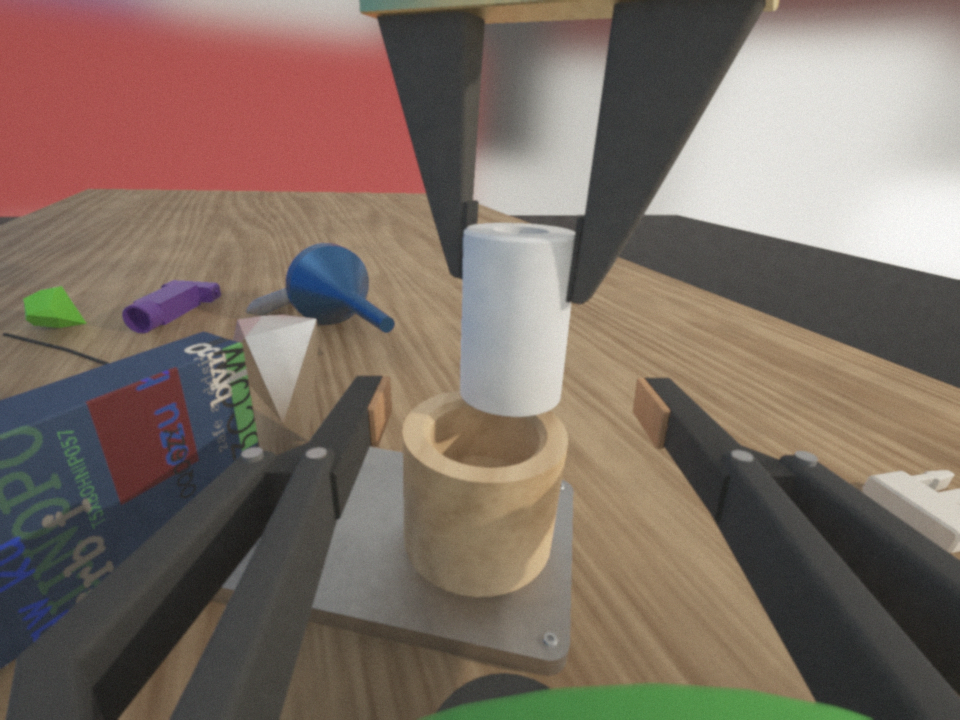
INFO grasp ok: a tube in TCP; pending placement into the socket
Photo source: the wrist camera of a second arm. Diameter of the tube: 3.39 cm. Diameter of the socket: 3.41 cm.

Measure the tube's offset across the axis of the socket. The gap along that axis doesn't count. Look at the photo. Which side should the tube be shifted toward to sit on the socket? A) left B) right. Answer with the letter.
A

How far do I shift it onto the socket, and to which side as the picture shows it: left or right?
7 mm to the left

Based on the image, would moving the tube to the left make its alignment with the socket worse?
No

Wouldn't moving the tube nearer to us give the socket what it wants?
Yes

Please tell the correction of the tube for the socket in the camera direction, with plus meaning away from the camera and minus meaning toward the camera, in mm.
-19 mm

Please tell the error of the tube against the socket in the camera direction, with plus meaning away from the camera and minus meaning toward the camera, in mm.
+19 mm

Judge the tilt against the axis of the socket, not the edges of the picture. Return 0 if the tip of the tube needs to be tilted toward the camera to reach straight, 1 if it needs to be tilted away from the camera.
1
